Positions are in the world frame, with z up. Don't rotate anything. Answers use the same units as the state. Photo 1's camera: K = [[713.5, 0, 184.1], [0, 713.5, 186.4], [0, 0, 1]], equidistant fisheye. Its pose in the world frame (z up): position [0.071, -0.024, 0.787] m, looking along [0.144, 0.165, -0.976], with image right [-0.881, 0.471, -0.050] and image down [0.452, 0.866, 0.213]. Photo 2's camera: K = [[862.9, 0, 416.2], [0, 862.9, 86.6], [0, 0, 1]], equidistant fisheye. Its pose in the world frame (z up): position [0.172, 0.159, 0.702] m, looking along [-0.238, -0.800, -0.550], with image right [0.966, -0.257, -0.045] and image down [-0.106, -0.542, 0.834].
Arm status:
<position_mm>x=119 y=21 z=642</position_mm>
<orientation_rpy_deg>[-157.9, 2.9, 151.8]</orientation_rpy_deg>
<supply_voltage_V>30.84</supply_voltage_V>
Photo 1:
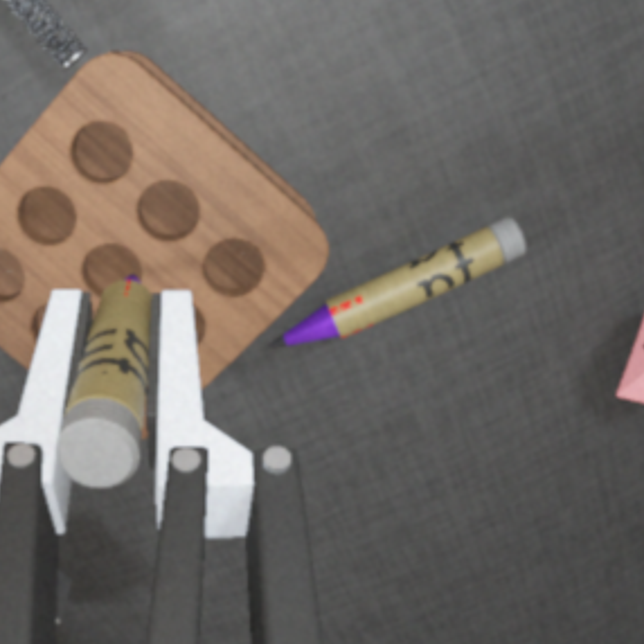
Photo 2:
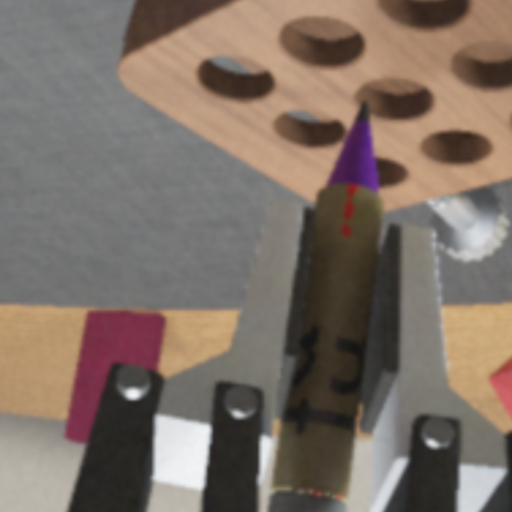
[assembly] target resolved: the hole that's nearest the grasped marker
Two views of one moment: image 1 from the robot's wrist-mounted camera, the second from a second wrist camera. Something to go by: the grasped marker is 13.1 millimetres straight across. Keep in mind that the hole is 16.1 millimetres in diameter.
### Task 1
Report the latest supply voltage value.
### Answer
30.84 V
